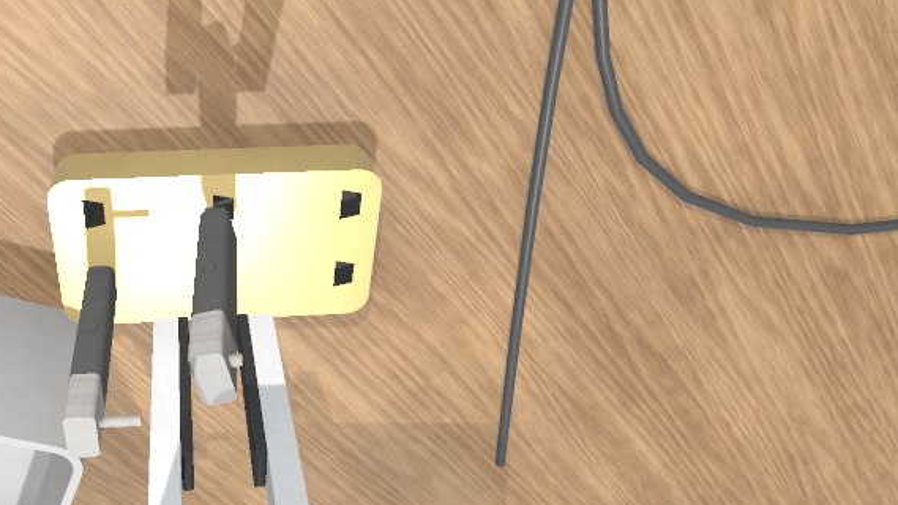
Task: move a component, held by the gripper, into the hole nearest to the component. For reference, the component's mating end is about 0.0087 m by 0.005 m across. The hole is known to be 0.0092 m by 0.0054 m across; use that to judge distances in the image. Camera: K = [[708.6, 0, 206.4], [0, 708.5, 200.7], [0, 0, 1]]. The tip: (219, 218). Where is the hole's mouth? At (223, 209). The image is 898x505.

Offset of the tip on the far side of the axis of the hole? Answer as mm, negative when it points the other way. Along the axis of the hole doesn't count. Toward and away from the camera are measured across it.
+0.6
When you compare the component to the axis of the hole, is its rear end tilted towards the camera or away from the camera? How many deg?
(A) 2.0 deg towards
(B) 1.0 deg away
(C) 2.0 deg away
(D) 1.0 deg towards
A
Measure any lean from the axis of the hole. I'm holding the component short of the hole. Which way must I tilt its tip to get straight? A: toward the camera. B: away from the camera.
A
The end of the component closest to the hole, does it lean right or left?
It leans right.
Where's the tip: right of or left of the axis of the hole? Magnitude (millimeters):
left, 1.4 mm
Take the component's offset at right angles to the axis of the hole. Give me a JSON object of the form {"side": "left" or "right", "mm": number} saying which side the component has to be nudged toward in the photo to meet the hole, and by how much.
{"side": "right", "mm": 1.4}
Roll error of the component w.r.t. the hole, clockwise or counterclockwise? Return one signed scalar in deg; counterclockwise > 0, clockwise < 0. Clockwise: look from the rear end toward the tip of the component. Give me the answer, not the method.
+15.0
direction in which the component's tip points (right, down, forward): [0.04, -0.49, 0.87]
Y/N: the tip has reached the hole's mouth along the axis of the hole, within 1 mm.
no
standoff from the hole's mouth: 3.4 mm
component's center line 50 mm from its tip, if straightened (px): (233, 349)
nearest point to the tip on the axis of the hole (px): (224, 216)
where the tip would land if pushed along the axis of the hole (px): (218, 211)
